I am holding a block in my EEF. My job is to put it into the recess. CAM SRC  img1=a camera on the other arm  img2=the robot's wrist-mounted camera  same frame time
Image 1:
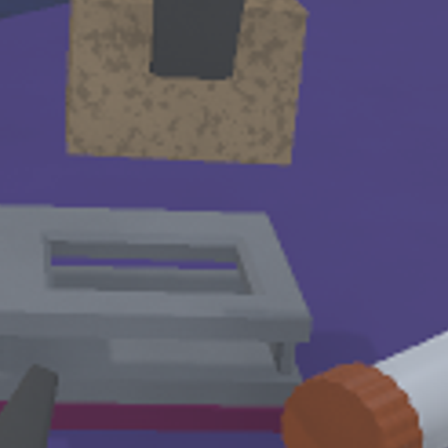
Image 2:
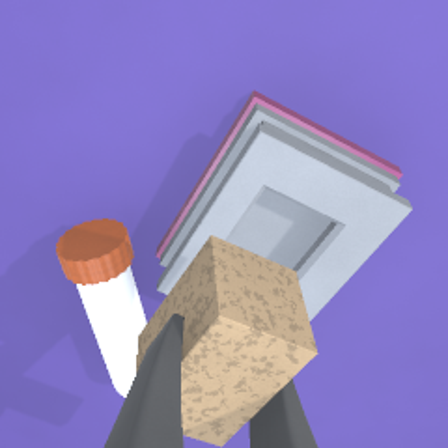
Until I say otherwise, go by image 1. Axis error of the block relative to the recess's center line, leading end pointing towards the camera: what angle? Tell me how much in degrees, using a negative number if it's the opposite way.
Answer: +5
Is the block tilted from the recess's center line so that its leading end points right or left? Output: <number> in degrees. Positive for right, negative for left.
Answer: 0
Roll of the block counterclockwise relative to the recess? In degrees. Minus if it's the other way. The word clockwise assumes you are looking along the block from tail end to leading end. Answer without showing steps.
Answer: -2
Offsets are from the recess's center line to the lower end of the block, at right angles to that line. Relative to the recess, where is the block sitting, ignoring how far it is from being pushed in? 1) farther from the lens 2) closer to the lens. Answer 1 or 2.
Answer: 2
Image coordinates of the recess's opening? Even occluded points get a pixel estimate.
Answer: [150, 261]
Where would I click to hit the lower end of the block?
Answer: [173, 141]
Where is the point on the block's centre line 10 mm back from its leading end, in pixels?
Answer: [177, 95]
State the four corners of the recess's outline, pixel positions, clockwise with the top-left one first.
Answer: [50, 233], [237, 239], [256, 290], [54, 285]
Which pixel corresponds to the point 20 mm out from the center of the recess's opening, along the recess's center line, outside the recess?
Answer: [156, 182]
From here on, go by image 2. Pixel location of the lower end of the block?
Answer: [212, 305]
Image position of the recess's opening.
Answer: [265, 257]
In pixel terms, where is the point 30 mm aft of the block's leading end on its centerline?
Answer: [220, 384]
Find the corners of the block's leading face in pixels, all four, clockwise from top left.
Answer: [210, 234], [295, 270], [214, 363], [137, 336]
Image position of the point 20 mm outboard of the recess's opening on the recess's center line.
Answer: [269, 293]
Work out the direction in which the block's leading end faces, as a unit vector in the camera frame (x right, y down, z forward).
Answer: [-0.01, -0.64, 0.77]
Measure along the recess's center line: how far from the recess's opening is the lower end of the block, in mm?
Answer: 37.8 mm
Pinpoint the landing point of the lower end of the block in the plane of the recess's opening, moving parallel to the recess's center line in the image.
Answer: [213, 233]
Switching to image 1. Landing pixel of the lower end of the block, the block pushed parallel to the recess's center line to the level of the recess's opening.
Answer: [159, 301]
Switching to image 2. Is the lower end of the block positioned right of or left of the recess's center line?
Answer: Left
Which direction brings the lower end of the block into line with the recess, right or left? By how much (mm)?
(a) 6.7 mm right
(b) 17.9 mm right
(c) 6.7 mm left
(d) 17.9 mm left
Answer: b
